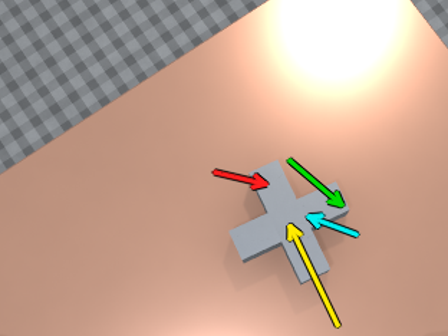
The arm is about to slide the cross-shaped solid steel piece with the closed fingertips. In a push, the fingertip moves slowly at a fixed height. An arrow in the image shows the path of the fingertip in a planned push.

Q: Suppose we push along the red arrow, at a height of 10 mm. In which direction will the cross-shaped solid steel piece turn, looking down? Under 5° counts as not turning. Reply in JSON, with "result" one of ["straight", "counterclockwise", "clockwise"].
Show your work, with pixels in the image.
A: The push goes from (215, 172) to (265, 184).
In the image, it goes mostly right.
The center of mass is at (289, 223).
The push's line passes above the center of mass.
Pushing right, above the center of mass, turns it clockwise.
Answer: {"result": "clockwise"}
